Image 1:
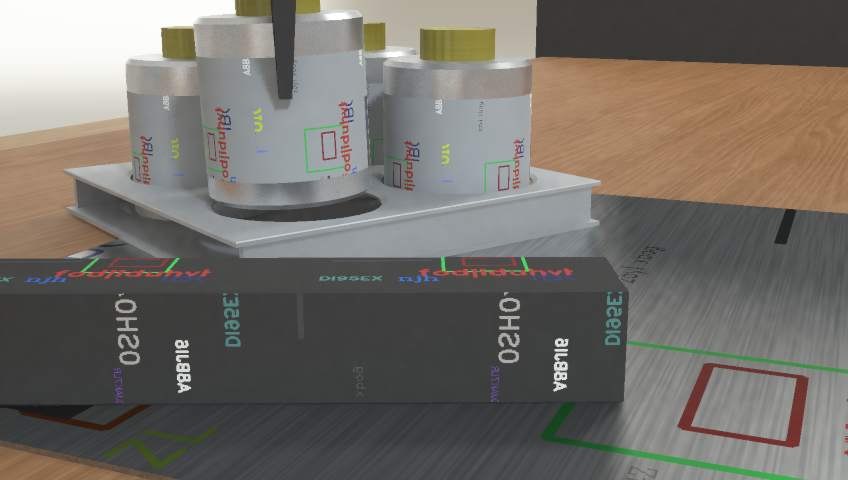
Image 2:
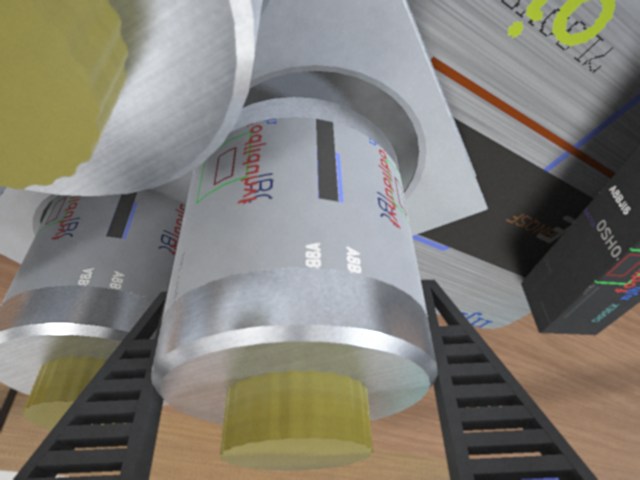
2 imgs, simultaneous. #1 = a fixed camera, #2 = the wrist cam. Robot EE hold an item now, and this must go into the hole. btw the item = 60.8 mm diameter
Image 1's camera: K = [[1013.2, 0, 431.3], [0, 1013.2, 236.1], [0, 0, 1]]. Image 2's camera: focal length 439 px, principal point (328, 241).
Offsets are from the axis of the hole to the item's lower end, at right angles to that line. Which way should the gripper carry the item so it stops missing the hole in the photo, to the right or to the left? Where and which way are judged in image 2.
It should carry it to the right.
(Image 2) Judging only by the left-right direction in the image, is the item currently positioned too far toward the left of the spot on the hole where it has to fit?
Yes
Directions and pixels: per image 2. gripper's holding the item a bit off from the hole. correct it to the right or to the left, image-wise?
to the right
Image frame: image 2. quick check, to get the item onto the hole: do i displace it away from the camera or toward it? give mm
toward the camera, 2 mm
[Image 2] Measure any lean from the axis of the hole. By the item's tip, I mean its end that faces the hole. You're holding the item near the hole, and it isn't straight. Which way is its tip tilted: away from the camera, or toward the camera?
toward
